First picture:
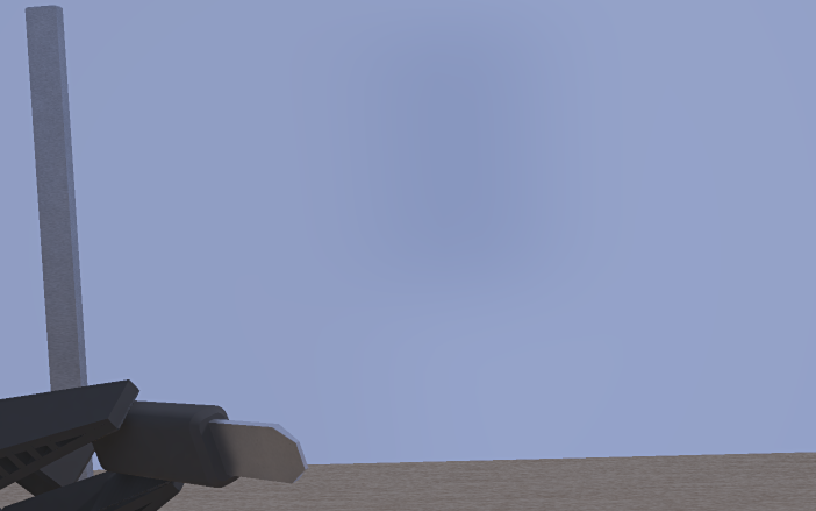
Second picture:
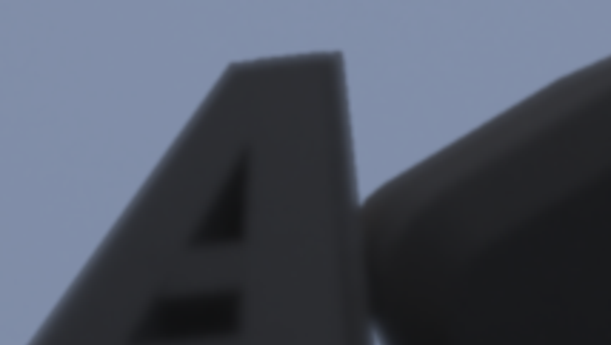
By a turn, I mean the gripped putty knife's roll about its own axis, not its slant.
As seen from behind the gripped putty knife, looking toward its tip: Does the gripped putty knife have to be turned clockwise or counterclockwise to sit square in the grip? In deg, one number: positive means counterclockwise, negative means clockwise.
-24
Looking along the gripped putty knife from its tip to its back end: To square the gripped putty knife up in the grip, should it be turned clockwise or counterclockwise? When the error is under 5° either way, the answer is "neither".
Counterclockwise
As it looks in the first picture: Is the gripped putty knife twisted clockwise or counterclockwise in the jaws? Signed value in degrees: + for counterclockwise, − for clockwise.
-24
